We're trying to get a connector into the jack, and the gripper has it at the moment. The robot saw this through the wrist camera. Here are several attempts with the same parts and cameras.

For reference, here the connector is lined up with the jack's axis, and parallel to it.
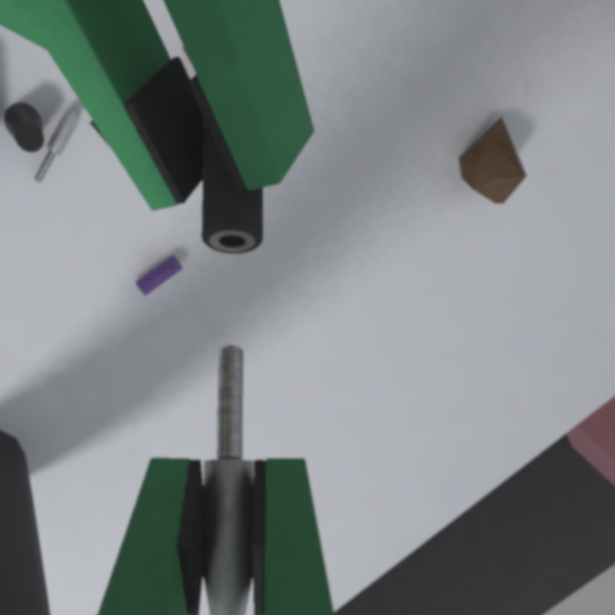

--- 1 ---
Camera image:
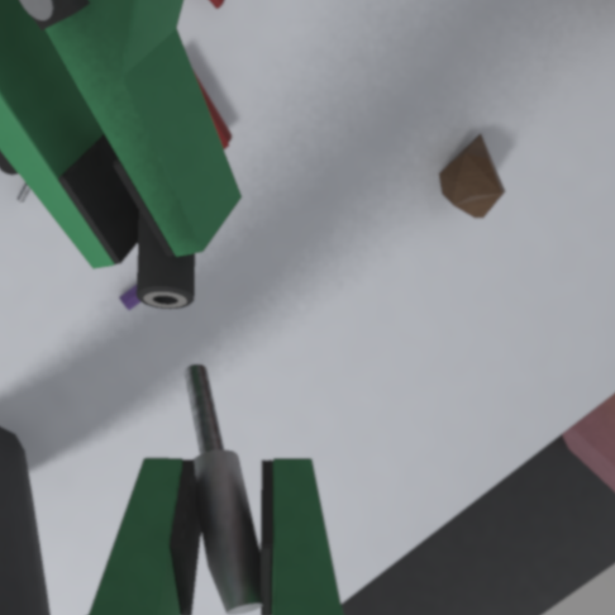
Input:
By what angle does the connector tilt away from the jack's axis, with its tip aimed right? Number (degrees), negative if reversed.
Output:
-10
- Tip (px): (195, 368)
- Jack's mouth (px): (165, 299)

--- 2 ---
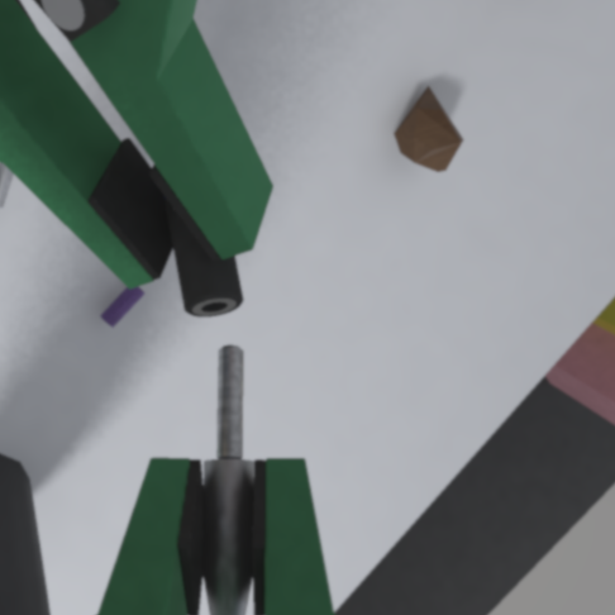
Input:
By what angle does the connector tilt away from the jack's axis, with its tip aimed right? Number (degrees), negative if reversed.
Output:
11
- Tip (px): (231, 347)
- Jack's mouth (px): (214, 307)
